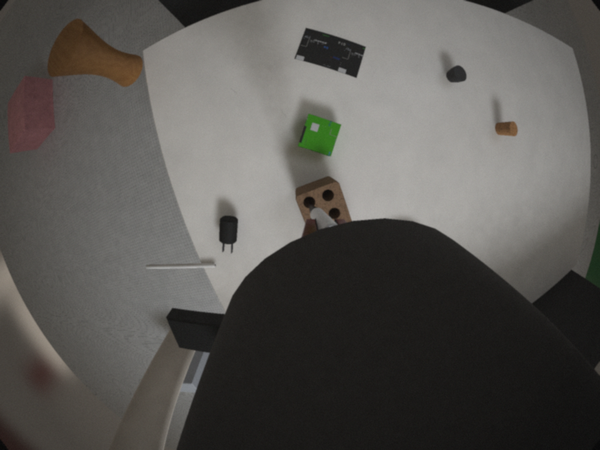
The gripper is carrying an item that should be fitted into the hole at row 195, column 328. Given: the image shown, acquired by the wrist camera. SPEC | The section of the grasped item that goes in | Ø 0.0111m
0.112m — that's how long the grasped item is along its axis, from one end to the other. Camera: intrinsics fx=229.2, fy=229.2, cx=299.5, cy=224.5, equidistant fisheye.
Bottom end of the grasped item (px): (309, 205)
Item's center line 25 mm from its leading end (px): (312, 208)
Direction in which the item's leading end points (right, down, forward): [-0.08, -0.24, 0.97]

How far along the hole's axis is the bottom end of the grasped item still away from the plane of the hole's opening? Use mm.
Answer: Hard to tell from nearly end-on: roughly 0 to 14 mm. A look from the side would settle it.
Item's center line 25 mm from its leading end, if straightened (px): (311, 210)
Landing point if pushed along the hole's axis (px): (309, 203)

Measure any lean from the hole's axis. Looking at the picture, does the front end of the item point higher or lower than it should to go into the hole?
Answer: lower

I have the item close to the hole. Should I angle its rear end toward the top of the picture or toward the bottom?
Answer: Bottom

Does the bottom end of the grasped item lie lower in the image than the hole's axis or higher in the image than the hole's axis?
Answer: Lower

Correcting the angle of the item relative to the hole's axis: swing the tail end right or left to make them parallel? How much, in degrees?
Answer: 3° left

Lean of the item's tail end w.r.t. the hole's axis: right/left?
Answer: Right

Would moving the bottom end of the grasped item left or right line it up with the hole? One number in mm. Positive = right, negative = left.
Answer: 20
